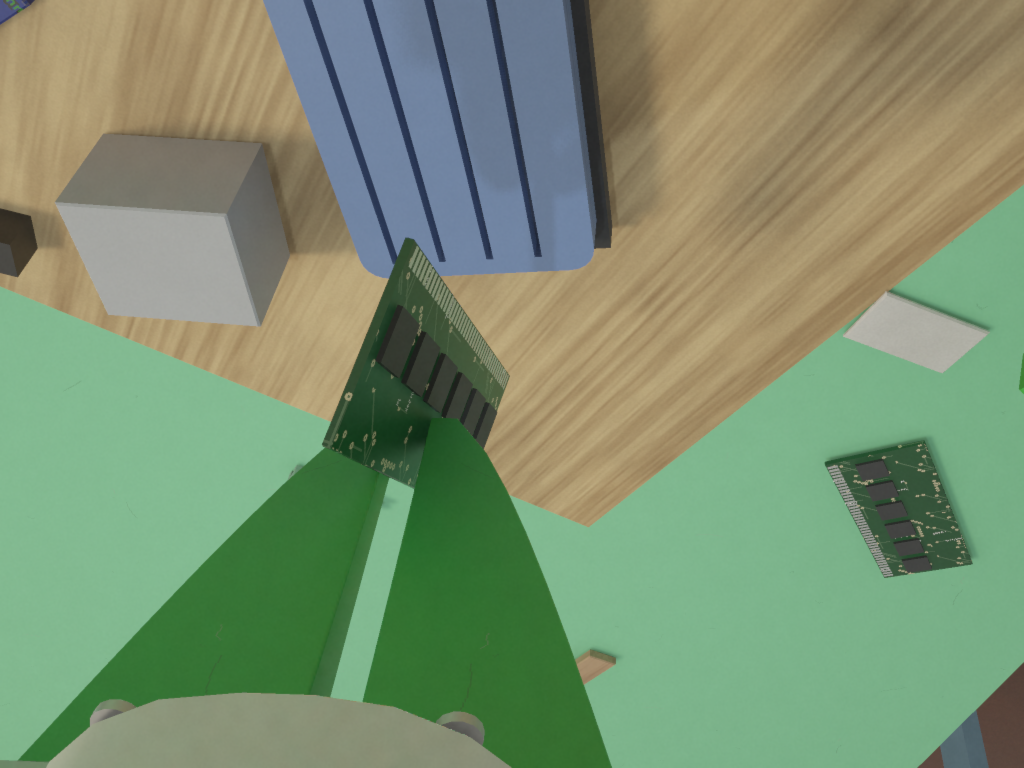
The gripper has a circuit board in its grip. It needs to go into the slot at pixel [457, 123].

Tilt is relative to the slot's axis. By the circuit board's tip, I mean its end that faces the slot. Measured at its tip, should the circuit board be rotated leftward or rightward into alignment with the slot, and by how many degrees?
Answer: Leftward, 8°

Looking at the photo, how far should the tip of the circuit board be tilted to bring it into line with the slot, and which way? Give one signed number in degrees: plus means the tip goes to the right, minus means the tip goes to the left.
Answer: -8°

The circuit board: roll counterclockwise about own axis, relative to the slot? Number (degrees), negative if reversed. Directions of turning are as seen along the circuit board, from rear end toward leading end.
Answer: -6

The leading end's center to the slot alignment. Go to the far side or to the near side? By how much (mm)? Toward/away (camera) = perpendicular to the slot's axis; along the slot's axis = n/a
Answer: 1 mm to the near side

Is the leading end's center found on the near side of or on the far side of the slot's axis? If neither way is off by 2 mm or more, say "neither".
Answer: neither

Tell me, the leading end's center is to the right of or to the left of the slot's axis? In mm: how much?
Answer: 13 mm right

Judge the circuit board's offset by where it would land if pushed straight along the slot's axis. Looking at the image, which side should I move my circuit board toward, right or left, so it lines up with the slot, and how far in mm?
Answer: Left, 13 mm

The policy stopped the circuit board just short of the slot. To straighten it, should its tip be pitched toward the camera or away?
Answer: Its tip should be pitched away from the camera.

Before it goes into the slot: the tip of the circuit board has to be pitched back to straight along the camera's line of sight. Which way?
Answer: Away from the lens
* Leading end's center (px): (469, 321)
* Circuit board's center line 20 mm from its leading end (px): (434, 414)
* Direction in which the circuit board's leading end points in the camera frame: [0.34, -0.92, 0.17]
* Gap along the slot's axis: 62 mm
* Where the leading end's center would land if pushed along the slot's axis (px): (506, 141)
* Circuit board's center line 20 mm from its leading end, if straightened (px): (454, 397)
